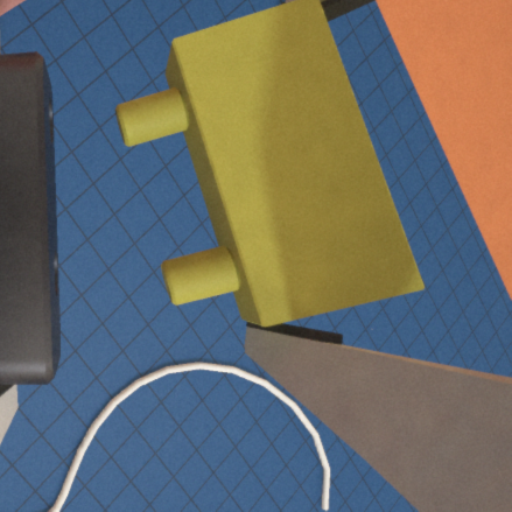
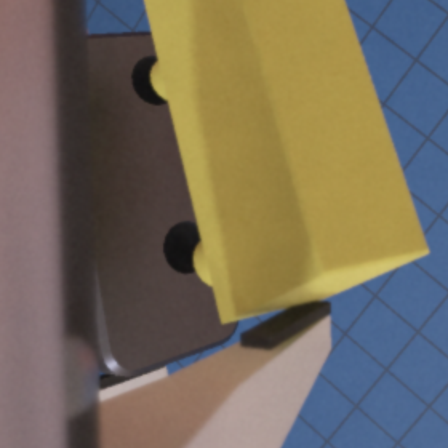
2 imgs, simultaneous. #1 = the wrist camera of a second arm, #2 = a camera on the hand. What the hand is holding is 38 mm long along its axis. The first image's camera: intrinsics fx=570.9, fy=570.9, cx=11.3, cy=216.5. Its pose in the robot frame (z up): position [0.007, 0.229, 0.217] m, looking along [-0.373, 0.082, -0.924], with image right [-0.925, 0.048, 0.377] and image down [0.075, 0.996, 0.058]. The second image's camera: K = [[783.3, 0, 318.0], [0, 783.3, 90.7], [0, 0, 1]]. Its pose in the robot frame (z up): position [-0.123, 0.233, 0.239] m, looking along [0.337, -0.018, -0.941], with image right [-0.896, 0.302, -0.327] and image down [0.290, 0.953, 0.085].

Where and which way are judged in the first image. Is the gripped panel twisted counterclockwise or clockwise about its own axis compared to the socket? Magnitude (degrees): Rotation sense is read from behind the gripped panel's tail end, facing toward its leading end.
clockwise, 4 degrees
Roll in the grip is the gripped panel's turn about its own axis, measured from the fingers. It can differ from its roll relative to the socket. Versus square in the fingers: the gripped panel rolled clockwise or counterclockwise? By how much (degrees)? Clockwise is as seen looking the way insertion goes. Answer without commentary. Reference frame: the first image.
counterclockwise, 1 degree
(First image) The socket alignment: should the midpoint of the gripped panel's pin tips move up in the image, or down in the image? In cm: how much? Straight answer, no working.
up, 0.21 cm
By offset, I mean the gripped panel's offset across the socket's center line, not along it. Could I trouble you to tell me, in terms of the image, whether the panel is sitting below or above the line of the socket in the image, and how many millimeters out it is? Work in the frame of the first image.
Below, 2.1 mm
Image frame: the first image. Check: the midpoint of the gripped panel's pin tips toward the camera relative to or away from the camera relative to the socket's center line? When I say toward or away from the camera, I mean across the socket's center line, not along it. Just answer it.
toward
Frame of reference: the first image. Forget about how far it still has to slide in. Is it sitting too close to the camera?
Yes
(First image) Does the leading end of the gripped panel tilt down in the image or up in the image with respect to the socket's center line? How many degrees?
down, 14 degrees
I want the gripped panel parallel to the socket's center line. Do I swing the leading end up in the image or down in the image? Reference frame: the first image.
up
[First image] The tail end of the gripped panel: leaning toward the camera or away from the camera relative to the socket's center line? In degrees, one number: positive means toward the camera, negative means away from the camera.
0
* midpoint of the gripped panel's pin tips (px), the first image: (142, 203)
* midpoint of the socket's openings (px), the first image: (53, 196)
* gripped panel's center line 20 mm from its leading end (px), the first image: (247, 174)
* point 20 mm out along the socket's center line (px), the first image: (152, 192)
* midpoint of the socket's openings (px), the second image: (171, 162)
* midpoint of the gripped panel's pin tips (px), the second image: (194, 168)
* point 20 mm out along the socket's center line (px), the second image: (226, 146)
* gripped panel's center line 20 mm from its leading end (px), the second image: (250, 119)
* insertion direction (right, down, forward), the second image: [-0.61, 0.21, 0.76]
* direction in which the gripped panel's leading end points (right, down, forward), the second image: [-0.53, 0.43, 0.73]
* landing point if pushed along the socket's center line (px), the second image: (147, 181)
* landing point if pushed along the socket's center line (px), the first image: (52, 207)
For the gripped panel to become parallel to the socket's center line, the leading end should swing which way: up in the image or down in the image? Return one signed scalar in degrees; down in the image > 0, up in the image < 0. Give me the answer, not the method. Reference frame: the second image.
-14
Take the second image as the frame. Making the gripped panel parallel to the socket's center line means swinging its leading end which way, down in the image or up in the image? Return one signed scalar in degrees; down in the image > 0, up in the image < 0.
-14
